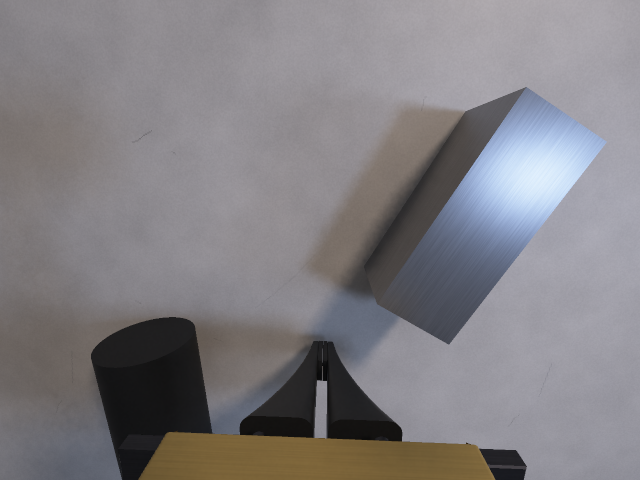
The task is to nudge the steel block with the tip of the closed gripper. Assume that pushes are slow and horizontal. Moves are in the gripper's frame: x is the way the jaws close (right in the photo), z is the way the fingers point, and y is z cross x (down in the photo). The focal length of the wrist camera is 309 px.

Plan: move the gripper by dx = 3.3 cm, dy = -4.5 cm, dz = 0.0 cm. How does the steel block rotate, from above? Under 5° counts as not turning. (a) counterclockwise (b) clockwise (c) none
c

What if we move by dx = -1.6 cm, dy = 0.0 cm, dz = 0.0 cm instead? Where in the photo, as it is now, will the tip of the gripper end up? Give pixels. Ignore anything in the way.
[289, 349]
